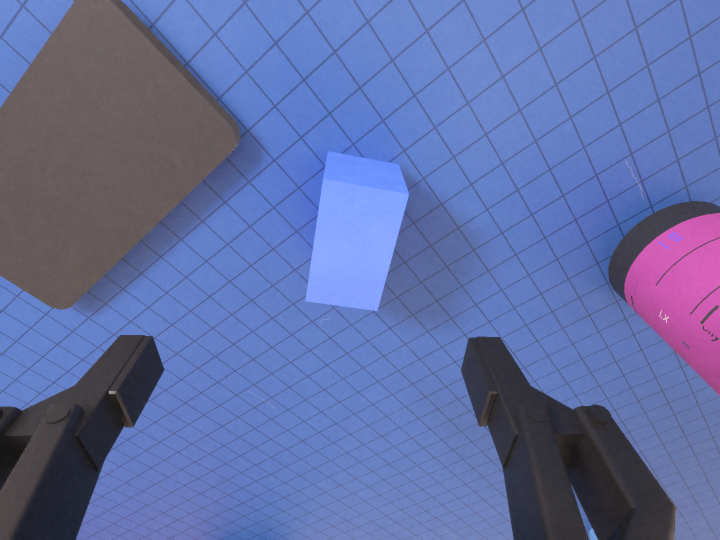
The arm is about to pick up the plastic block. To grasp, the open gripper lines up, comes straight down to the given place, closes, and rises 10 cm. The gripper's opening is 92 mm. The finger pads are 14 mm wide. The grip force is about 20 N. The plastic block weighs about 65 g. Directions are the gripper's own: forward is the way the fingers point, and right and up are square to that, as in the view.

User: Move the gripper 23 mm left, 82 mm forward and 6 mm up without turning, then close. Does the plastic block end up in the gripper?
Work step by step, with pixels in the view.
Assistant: Open fingertips: (181, 218) and (376, 221)
Their height above the table: 10 mm
Way in: a finger hits the plastic block at (381, 235).
Answer: No.
